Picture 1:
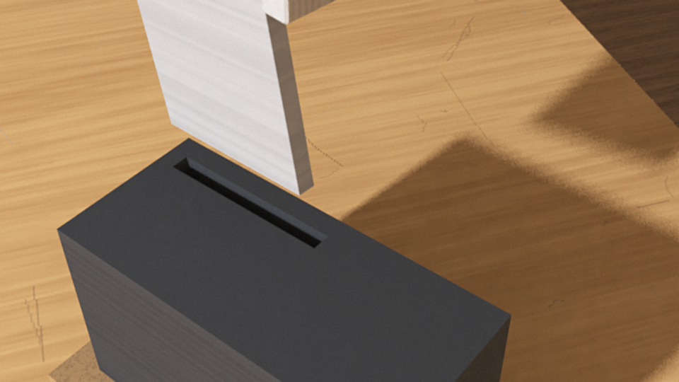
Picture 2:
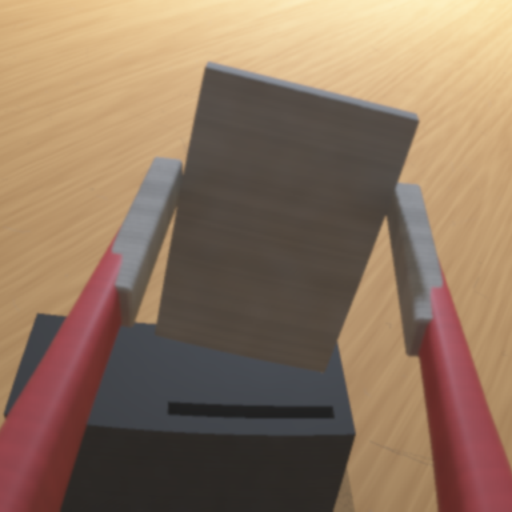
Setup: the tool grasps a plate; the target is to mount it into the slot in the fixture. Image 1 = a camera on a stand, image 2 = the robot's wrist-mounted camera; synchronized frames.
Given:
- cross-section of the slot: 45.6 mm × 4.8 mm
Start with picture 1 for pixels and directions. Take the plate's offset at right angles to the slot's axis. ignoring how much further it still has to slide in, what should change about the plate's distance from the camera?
make it farther
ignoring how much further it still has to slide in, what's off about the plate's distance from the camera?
it's too close
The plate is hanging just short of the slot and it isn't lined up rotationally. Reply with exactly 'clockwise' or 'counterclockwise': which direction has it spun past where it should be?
clockwise
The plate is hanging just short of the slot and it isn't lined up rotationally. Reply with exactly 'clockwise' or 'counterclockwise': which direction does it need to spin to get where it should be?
counterclockwise
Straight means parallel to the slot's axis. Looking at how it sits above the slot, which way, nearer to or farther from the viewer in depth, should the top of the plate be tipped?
Toward the viewer
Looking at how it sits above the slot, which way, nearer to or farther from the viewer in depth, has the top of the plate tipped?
Away from the viewer
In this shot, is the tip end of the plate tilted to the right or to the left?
It's tilted to the right.
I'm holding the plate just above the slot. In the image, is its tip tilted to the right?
Yes
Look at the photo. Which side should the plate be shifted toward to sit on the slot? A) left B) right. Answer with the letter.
B
